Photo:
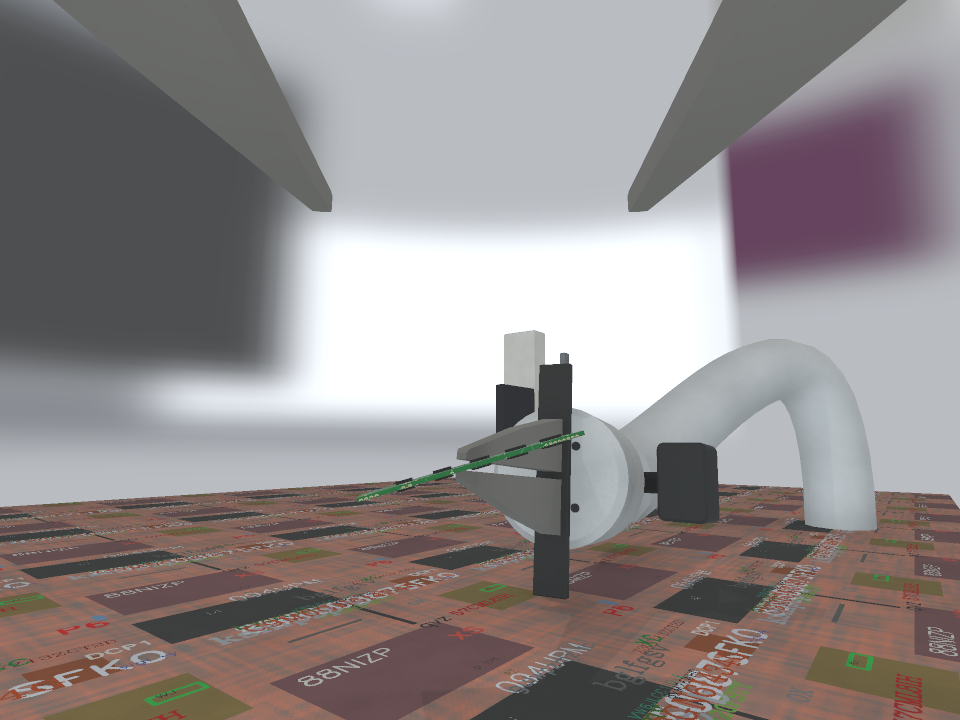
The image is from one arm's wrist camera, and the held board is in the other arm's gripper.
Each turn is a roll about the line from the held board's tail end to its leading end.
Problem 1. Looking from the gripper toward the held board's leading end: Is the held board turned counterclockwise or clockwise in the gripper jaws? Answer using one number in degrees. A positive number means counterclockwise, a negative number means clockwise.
-19.3
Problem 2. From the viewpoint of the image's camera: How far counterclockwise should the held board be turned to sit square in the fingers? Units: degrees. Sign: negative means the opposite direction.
-19.3
